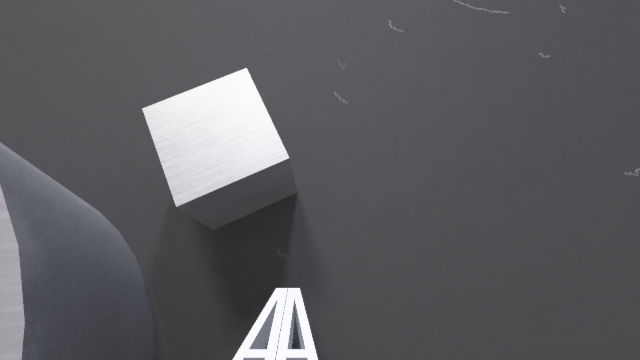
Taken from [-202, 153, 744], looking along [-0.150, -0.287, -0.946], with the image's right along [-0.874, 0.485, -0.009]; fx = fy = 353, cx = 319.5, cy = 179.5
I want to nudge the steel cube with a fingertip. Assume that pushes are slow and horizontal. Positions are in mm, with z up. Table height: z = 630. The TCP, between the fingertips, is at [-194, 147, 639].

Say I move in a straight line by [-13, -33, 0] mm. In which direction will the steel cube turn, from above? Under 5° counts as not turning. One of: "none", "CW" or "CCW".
CCW
